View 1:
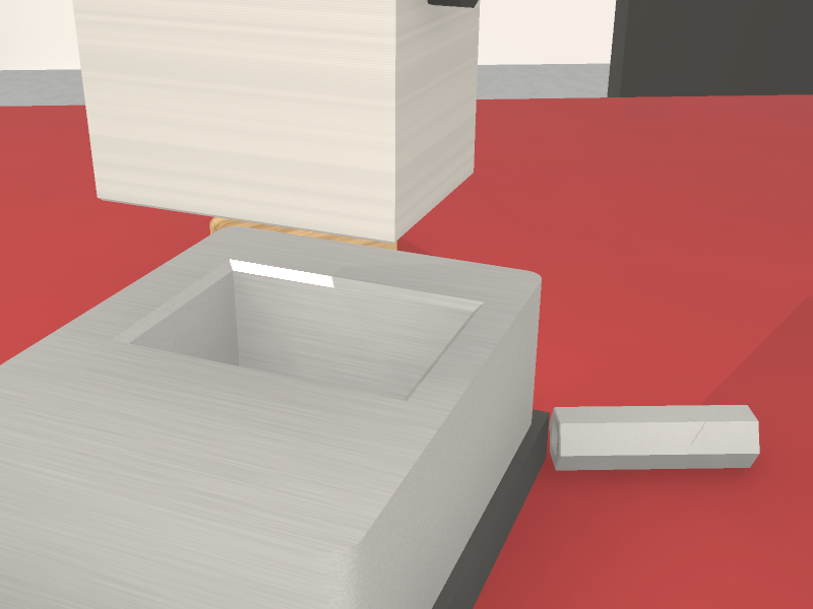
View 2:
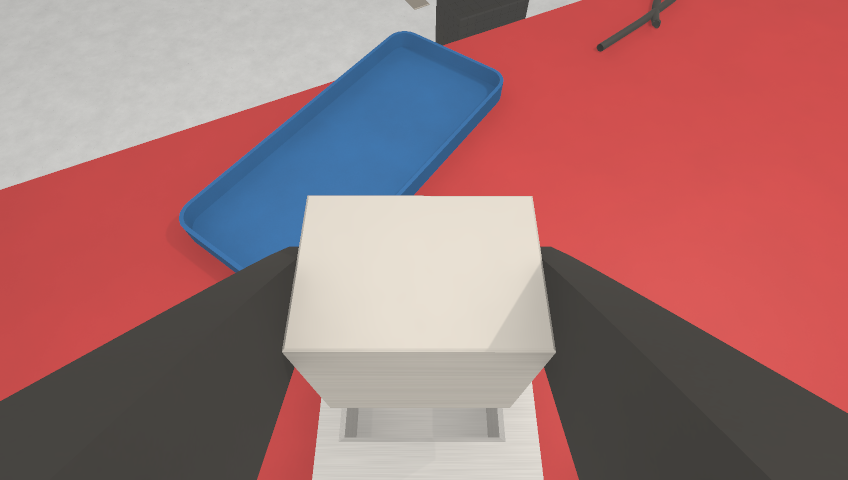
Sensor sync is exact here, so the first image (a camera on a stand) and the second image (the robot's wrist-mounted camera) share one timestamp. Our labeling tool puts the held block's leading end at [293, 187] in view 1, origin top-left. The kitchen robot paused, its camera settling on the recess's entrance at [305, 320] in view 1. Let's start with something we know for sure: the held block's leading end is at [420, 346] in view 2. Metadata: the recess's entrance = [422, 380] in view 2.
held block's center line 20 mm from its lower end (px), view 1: [288, 80]
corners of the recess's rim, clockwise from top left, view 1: [124, 337], [232, 263], [473, 303], [401, 394]
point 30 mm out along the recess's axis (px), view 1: [300, 178]
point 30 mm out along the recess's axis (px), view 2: [422, 358]
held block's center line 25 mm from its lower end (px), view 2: [420, 320]
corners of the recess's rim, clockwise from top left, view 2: [352, 330], [491, 330], [500, 436], [343, 436]
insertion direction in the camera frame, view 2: [0.00, 0.52, 0.86]
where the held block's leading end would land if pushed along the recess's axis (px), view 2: [420, 369]
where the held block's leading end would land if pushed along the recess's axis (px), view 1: [298, 329]

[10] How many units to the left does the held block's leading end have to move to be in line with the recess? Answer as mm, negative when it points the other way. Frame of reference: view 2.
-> -1

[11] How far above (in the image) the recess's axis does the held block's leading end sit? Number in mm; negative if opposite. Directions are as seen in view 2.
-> 4

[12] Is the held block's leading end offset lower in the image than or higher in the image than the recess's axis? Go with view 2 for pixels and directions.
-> higher

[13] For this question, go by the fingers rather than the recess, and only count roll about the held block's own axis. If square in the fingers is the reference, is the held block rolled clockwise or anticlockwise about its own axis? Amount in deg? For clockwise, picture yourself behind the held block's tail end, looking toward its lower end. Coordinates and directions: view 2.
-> 0°
